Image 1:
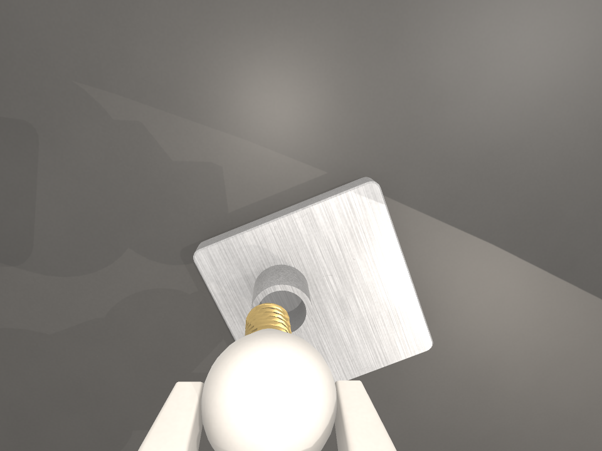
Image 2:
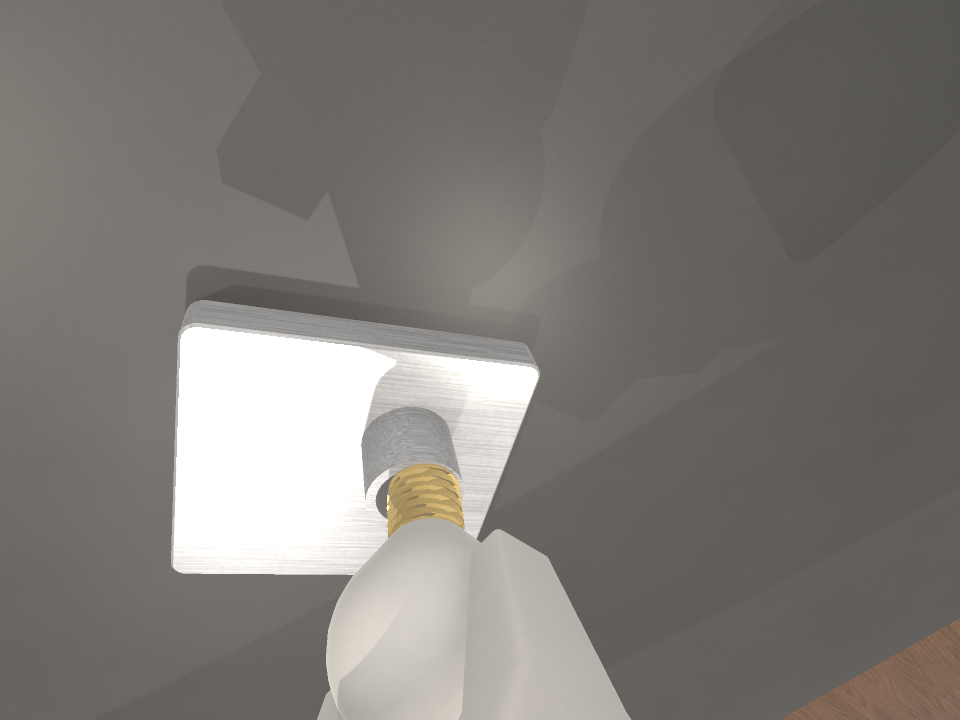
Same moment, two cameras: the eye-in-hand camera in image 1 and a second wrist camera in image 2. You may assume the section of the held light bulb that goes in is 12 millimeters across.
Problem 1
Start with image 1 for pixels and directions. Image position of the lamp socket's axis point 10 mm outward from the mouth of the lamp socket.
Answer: x=282, y=332
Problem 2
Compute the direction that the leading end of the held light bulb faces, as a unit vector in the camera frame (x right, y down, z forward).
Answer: [-0.09, -0.35, 0.93]
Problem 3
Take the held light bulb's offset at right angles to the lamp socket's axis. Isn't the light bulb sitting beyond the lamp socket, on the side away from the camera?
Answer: Yes
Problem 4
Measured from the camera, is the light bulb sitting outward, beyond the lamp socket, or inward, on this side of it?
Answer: Outward
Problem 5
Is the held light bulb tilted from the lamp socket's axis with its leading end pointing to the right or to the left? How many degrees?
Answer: 2 degrees left
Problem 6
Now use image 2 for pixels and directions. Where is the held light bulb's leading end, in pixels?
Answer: x=423, y=488
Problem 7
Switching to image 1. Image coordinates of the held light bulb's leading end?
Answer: x=267, y=320
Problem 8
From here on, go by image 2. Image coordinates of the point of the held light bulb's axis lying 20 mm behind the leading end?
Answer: x=431, y=592
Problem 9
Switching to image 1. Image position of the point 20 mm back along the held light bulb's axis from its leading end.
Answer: x=269, y=372
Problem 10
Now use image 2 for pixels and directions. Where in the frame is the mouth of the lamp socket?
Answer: x=415, y=497
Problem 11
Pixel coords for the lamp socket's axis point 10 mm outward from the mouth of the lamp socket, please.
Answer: x=423, y=544
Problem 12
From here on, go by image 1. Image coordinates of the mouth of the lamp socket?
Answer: x=281, y=312
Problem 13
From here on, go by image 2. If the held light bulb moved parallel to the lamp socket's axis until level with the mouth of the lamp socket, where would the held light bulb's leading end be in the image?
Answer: x=422, y=480
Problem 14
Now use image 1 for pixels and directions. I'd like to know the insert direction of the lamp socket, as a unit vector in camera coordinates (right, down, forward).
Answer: [-0.06, -0.28, 0.96]
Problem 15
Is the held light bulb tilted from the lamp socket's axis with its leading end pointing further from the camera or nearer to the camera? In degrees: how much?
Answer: 4 degrees nearer
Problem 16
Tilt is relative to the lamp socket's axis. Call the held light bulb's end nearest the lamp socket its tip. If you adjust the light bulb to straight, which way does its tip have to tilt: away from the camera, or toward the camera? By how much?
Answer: Away from the camera, 4 degrees
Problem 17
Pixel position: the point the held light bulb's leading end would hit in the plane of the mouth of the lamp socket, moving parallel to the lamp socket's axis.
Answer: x=267, y=317
